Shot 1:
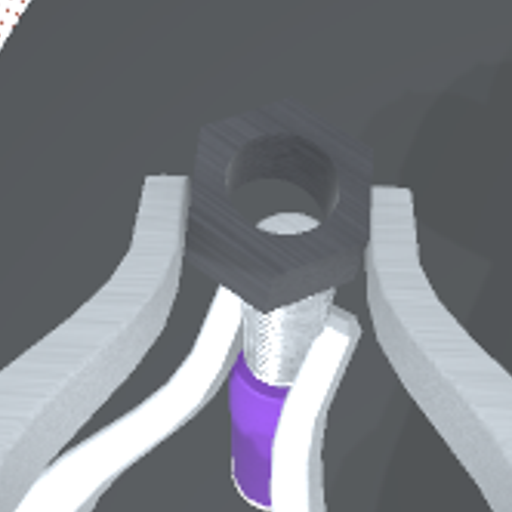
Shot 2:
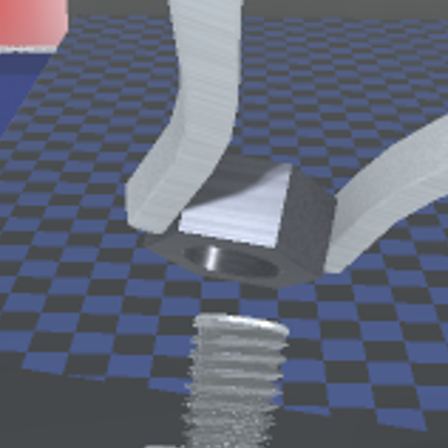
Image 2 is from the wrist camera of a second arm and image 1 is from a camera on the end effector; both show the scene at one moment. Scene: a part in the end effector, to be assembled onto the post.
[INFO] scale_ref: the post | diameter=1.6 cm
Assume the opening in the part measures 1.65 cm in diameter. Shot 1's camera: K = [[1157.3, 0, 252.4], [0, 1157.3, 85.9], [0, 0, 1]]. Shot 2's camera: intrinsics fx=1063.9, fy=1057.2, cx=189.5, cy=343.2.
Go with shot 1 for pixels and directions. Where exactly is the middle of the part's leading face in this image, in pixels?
(272, 225)
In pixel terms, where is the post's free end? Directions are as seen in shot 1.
(290, 254)
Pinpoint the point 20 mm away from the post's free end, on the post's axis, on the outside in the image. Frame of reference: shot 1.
(295, 196)
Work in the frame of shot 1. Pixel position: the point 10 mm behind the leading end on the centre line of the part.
(280, 194)
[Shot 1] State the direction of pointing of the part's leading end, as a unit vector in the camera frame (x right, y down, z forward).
[-0.10, 0.55, 0.83]
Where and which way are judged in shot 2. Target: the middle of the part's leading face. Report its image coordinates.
(231, 262)
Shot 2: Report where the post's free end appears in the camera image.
(241, 322)
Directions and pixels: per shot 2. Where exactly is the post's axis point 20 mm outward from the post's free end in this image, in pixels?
(257, 202)
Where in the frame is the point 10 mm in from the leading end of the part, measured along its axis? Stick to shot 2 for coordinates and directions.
(243, 204)
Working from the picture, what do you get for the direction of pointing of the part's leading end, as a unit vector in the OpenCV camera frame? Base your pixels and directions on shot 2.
[-0.21, 0.97, -0.16]
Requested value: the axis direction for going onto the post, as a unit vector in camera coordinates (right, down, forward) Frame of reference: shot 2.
[-0.13, 0.99, -0.10]
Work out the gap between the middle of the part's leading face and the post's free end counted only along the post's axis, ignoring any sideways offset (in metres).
0.0093
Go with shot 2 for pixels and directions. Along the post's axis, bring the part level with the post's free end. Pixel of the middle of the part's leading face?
(223, 319)
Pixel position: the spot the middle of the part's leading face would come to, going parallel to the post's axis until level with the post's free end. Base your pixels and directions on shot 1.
(271, 251)
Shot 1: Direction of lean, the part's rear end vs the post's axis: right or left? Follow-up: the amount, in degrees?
5 deg right
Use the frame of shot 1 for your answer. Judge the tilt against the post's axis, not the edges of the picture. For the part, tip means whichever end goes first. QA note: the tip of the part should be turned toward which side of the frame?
Right
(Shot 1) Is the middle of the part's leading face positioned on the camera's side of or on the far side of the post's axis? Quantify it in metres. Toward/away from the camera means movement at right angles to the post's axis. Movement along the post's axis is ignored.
0.0003 m to the far side
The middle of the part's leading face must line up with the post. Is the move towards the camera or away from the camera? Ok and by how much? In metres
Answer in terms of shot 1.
0.0003 m towards
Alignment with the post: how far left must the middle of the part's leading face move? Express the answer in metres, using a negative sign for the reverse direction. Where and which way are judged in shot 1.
-0.0031
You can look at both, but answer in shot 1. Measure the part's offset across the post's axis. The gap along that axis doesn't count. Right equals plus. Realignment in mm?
3.1 mm
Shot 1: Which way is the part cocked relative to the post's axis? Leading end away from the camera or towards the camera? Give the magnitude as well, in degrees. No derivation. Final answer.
1 deg towards
